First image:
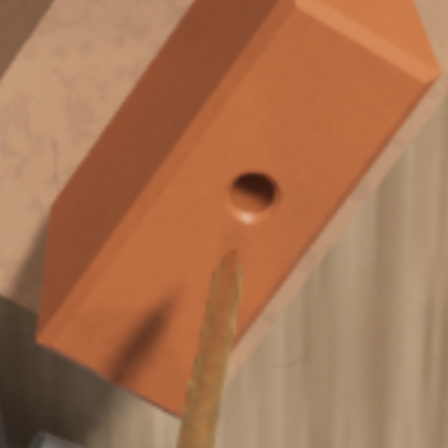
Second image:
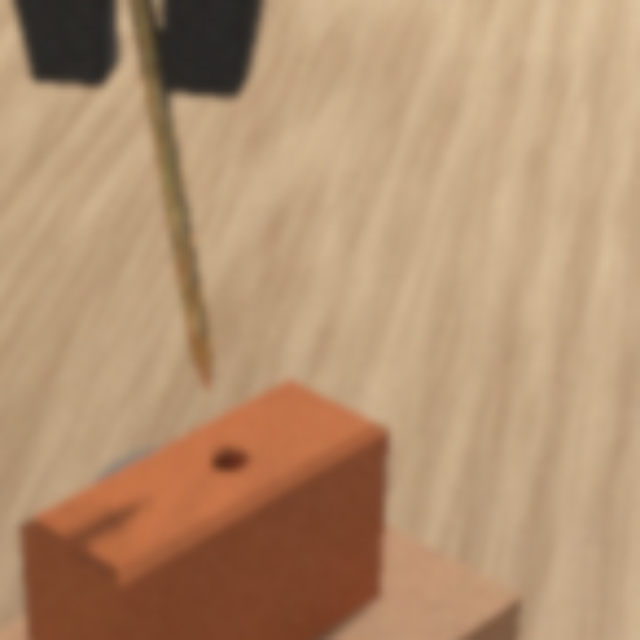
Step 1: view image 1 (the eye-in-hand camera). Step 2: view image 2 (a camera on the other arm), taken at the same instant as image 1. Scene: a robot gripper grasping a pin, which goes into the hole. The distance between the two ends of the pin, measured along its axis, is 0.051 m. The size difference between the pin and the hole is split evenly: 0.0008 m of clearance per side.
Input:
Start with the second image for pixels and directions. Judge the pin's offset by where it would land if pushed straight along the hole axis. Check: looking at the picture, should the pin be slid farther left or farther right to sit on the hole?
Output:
Farther right
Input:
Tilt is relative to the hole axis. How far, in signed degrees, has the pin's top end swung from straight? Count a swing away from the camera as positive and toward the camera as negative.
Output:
+3°
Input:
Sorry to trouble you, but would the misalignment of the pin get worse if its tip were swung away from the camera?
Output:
No
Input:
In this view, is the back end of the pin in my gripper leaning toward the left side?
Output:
Yes
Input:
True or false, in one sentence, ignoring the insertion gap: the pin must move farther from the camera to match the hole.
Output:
False, it must not move farther from the camera.
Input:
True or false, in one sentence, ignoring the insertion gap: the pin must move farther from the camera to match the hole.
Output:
False, it must not move farther from the camera.
